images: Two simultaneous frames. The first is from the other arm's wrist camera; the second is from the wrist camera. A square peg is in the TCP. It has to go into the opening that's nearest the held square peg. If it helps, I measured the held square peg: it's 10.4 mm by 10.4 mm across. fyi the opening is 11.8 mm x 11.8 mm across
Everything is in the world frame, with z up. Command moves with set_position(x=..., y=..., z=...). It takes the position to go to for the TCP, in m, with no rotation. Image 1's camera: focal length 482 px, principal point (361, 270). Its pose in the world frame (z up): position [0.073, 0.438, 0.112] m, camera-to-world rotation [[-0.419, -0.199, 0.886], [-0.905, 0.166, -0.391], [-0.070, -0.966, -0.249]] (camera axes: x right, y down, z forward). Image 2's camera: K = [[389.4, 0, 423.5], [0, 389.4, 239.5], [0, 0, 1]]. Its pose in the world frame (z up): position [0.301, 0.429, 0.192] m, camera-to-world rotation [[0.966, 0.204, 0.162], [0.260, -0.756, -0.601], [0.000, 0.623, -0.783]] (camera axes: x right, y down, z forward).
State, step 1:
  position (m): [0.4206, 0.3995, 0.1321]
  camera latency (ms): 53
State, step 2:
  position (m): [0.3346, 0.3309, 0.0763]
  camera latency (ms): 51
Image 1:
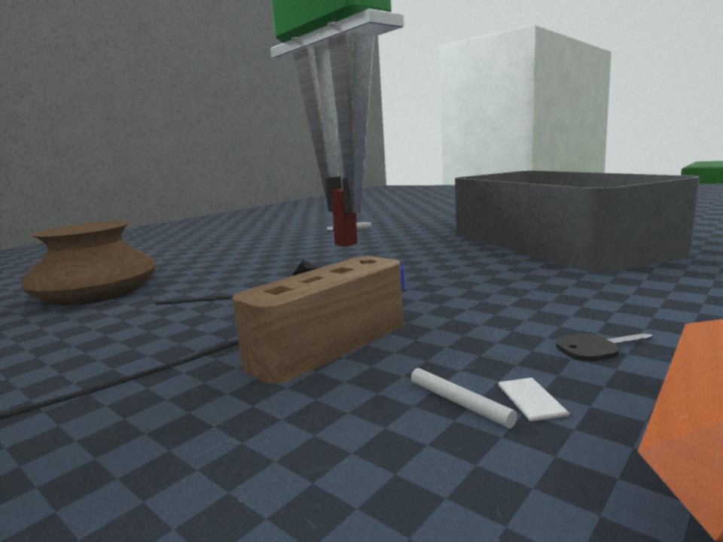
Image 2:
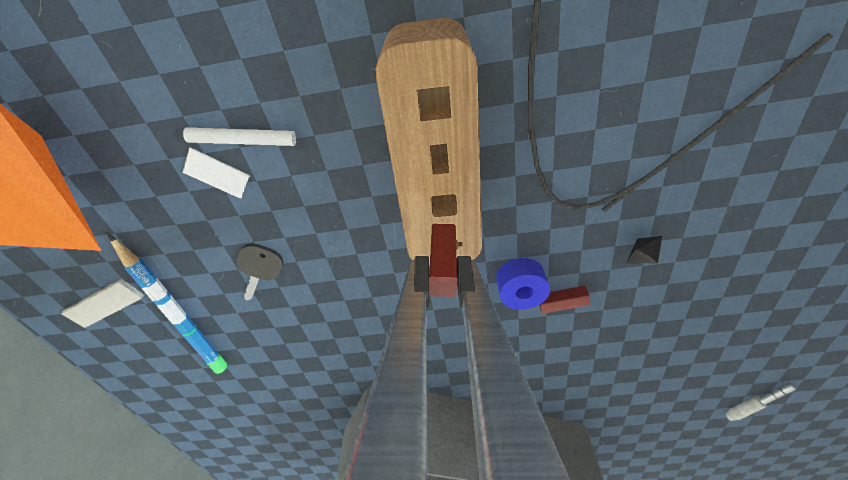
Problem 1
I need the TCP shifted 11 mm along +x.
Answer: set_position(x=0.3456, y=0.3309, z=0.0763)
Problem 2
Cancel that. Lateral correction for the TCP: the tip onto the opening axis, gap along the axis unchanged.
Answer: set_position(x=0.3343, y=0.3352, z=0.0763)
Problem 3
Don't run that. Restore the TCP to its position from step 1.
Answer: set_position(x=0.4206, y=0.3995, z=0.1321)
